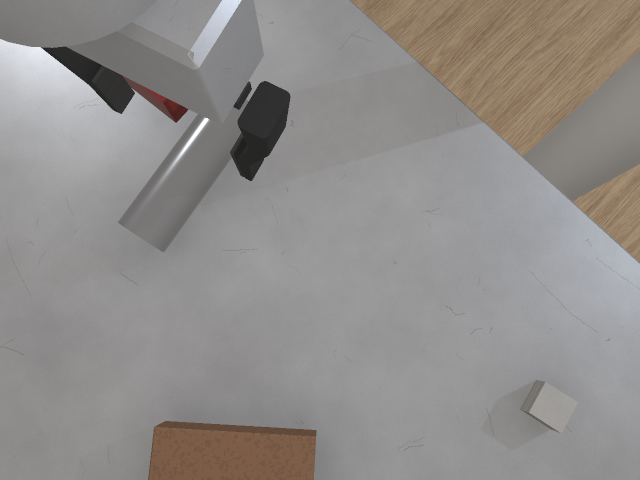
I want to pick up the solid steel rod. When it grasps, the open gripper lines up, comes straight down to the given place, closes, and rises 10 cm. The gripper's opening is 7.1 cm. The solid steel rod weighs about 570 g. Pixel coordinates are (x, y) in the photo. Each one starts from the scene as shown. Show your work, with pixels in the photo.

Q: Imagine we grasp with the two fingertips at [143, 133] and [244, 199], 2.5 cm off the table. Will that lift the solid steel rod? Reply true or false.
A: Way in: clear.
The fingers overlap it by 0.6 cm from their tips.
They meet a corner or a slope.
That's too steep for friction to hold.
Answer: false

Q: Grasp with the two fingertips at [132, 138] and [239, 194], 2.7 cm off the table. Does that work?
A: Way in: clear.
The fingers overlap it by 0.4 cm from their tips.
They meet a corner or a slope.
That's too steep for friction to hold.
Answer: No
